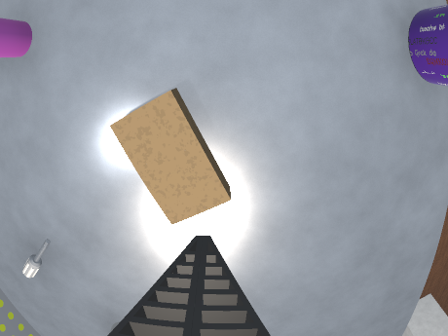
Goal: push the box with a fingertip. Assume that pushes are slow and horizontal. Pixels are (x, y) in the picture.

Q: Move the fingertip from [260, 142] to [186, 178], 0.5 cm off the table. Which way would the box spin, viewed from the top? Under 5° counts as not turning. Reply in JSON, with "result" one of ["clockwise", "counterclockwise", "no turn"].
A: {"result": "clockwise"}
